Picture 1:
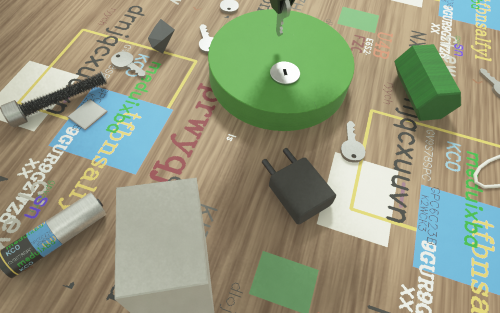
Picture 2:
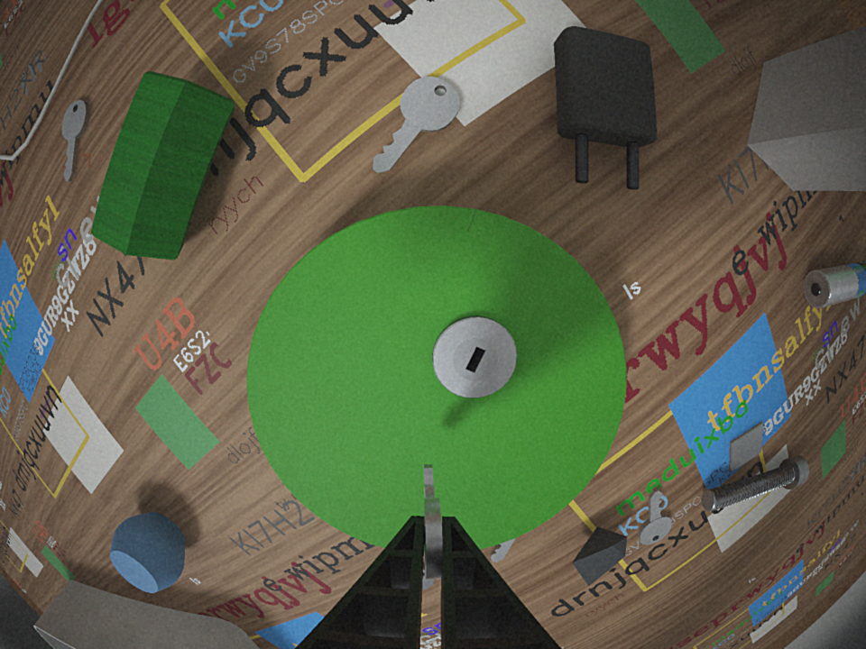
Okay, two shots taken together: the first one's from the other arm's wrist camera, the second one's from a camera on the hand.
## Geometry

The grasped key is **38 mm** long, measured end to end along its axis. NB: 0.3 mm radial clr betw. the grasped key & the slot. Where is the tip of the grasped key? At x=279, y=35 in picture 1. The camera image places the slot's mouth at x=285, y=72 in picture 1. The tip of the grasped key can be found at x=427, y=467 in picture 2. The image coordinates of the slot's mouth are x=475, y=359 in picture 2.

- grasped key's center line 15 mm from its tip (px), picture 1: x=280, y=20
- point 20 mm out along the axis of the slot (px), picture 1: x=288, y=53
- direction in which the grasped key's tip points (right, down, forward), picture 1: [0.00, 0.53, 0.85]
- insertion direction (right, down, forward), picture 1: [-0.05, 0.53, 0.84]
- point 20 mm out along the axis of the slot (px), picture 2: x=484, y=387
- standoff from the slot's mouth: 9.4 mm
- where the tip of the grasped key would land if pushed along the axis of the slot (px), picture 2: x=427, y=450
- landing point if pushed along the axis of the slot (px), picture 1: x=277, y=44
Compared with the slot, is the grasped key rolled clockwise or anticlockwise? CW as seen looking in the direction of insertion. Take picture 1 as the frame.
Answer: anticlockwise
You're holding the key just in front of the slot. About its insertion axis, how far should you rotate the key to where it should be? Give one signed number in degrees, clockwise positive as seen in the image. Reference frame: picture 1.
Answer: +23°
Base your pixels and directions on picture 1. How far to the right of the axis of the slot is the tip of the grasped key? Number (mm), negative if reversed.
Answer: -9.5
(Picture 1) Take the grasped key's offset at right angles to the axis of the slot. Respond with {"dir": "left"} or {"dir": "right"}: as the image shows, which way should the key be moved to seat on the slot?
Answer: {"dir": "right"}
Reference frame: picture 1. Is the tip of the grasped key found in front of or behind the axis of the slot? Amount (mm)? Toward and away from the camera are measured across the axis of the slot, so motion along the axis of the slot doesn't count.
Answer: 31.2 mm behind
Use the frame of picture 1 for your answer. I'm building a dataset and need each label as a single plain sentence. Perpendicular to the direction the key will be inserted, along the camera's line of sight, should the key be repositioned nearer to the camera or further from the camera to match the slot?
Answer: It should be repositioned nearer to the camera.
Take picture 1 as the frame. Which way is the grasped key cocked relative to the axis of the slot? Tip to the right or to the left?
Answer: right
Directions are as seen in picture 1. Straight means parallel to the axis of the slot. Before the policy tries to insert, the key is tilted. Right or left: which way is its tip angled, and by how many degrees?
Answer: Right, 2 degrees
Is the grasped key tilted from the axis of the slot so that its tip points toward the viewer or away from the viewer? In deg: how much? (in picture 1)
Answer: 1° away
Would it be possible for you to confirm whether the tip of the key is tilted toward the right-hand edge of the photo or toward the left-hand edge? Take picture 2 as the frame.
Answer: It is tilted toward the left-hand edge.
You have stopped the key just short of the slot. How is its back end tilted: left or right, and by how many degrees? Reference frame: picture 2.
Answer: Right, 2°
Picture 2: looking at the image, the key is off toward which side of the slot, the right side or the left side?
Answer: the left side
